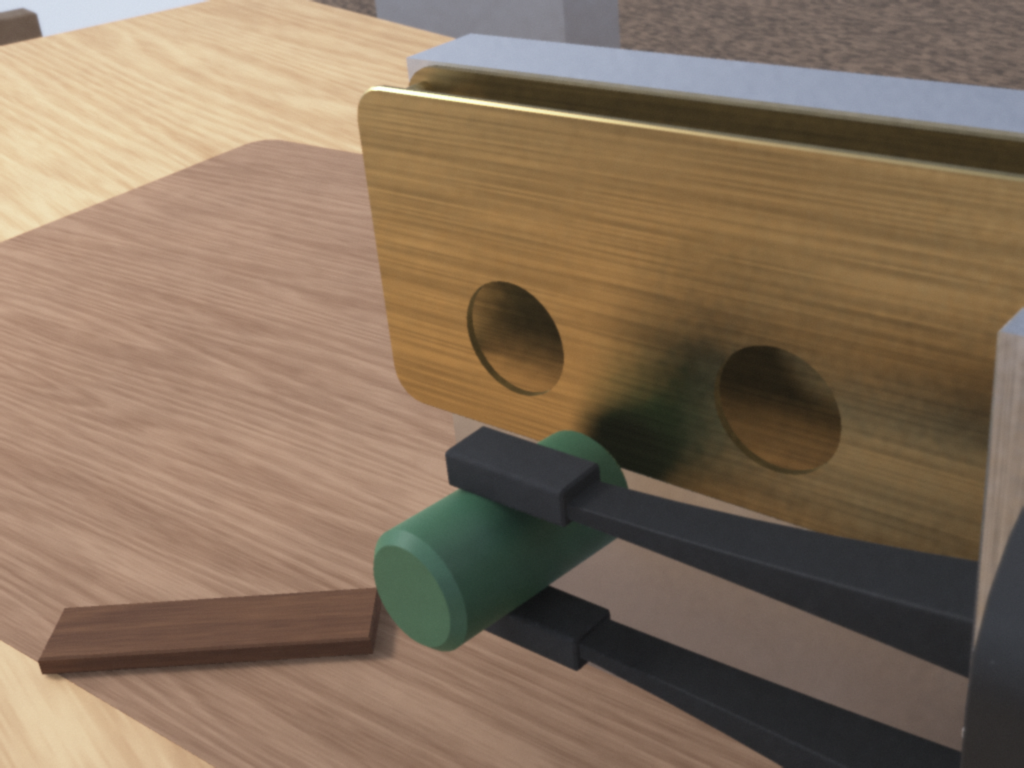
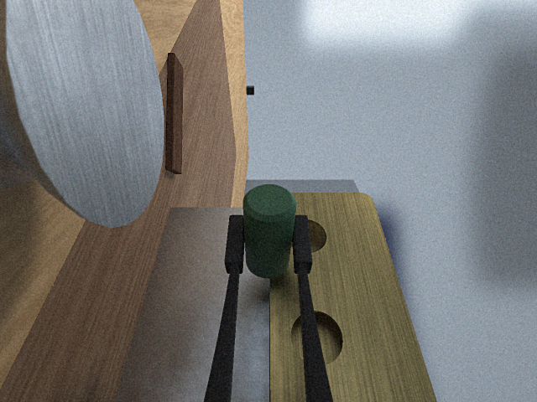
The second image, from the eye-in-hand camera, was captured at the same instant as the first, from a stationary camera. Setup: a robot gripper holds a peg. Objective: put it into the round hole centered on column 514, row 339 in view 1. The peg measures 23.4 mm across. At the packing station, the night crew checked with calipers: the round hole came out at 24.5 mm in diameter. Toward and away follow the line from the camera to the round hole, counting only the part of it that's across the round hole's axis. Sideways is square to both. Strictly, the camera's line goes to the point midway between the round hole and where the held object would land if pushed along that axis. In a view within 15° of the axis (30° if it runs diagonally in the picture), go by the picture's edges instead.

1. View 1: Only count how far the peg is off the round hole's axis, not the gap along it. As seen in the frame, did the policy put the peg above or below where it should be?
Below

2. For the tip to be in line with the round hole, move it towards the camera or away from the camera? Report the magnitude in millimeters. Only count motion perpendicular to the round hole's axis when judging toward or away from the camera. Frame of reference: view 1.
0.4 mm away

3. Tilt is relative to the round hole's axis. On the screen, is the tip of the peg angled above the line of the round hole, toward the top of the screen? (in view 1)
No

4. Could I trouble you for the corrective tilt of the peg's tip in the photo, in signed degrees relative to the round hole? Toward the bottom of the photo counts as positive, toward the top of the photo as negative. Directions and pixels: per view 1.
-4°

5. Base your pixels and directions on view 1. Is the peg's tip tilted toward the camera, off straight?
Yes.

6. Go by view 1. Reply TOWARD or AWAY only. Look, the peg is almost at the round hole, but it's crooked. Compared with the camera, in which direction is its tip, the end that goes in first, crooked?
TOWARD
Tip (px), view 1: (590, 482)
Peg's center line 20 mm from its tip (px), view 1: (519, 527)
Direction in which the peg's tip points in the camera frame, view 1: [0.69, -0.37, 0.62]
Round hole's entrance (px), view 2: (306, 235)
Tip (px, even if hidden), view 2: (267, 261)
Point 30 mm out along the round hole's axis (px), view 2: (311, 202)
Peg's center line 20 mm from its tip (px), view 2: (268, 238)
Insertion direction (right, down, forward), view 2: [0.00, 0.66, 0.75]
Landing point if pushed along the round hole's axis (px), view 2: (267, 266)
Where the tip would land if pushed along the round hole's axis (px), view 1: (607, 469)

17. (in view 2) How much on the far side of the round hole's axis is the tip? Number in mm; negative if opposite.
-23.4

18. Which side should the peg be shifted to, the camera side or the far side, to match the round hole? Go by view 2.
The far side, 23.4 mm.

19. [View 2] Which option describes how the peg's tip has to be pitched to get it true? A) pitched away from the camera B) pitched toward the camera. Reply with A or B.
A

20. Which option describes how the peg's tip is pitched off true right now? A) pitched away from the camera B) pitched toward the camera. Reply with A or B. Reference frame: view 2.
B
